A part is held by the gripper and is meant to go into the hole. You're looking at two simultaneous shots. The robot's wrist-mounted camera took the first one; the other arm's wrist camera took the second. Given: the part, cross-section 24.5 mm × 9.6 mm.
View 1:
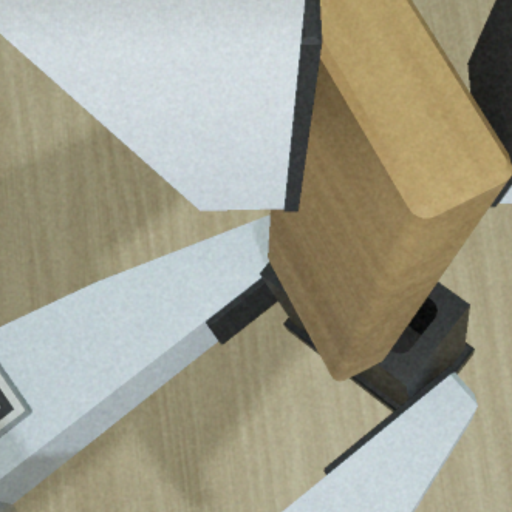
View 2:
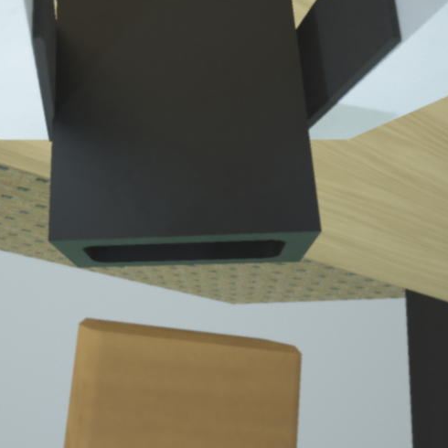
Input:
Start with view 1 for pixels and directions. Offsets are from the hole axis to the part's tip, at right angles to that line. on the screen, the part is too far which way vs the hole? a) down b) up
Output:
a
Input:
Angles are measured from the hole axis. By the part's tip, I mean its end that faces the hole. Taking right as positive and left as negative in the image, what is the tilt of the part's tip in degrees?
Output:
-11°
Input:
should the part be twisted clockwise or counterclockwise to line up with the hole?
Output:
counterclockwise
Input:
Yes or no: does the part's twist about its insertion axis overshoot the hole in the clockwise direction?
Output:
Yes
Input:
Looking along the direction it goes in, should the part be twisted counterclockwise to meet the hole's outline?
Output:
Yes.
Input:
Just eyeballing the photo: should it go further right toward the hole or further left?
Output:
It should go further right.
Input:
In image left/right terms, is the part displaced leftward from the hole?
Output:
Yes
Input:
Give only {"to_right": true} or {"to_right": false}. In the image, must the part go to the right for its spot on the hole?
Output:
{"to_right": true}
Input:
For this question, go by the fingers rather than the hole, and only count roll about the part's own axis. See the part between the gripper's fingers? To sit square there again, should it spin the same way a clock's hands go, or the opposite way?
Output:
It should spin the same way as a clock's hands, by 25°.
